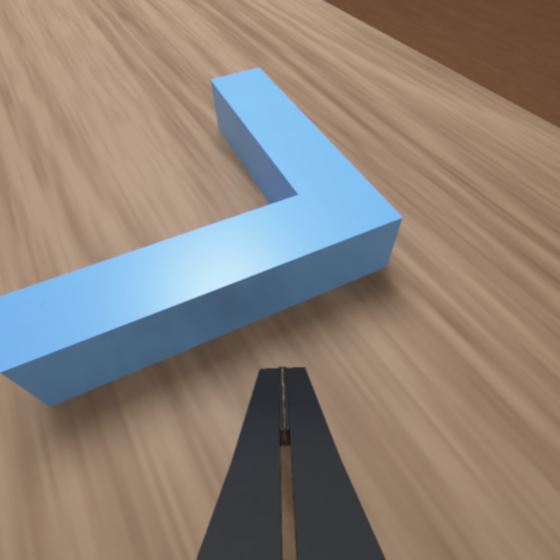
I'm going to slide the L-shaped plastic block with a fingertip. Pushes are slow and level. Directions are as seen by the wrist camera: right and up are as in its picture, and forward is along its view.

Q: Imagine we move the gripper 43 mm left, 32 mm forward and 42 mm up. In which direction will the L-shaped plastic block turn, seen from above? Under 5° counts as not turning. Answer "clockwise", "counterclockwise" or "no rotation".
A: clockwise

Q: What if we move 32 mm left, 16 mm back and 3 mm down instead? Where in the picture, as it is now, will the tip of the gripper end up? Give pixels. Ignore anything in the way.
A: (174, 396)

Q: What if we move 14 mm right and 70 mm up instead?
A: (325, 165)
